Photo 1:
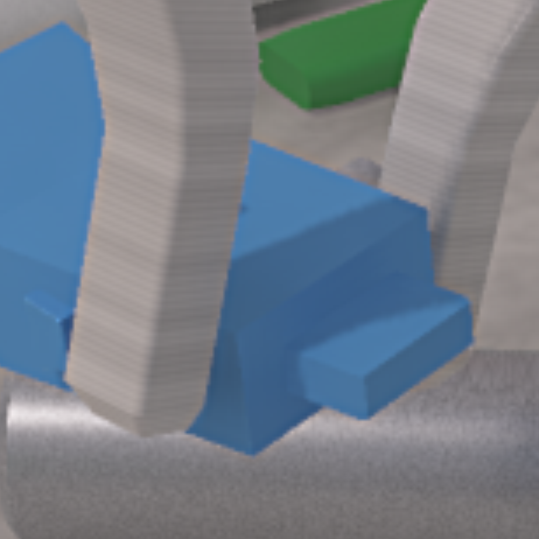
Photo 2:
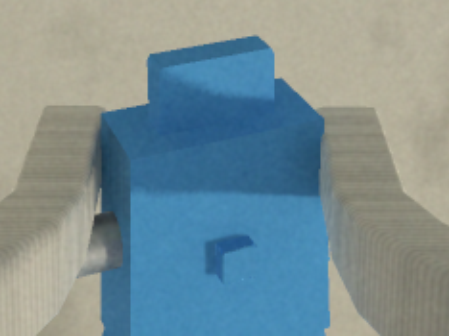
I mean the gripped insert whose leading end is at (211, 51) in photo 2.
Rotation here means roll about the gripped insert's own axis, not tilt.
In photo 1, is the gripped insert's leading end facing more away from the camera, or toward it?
Toward

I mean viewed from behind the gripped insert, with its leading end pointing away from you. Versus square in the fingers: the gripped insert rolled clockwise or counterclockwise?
Clockwise

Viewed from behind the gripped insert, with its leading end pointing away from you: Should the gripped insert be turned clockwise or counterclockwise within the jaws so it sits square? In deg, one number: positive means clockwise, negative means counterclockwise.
-22

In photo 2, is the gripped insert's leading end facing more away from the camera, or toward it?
Toward
